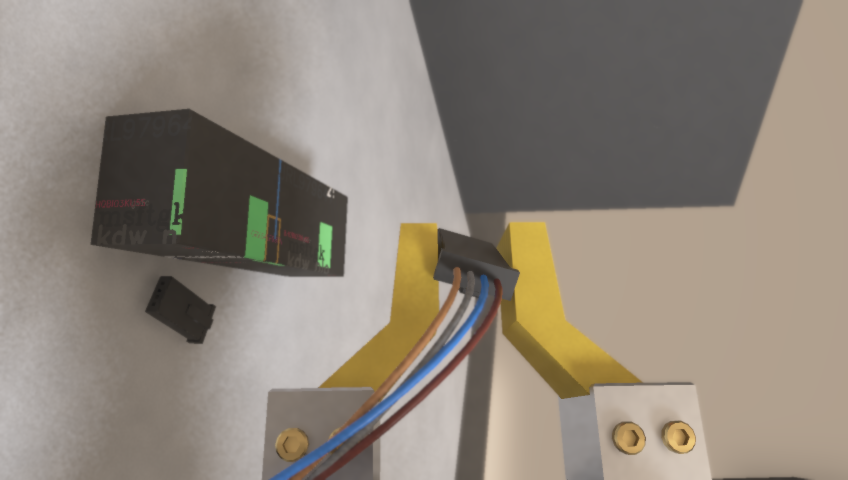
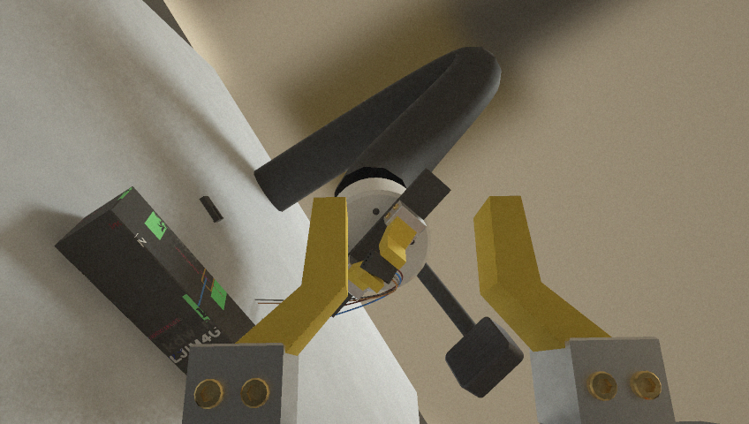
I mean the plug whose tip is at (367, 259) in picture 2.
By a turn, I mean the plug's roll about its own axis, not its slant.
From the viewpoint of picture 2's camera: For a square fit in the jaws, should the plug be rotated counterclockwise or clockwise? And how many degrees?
clockwise, 17°
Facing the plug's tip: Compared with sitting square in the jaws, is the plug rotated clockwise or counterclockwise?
counterclockwise
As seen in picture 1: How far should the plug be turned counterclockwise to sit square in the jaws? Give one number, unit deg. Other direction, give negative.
17
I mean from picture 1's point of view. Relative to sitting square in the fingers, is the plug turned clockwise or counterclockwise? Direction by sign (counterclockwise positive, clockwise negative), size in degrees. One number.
-17
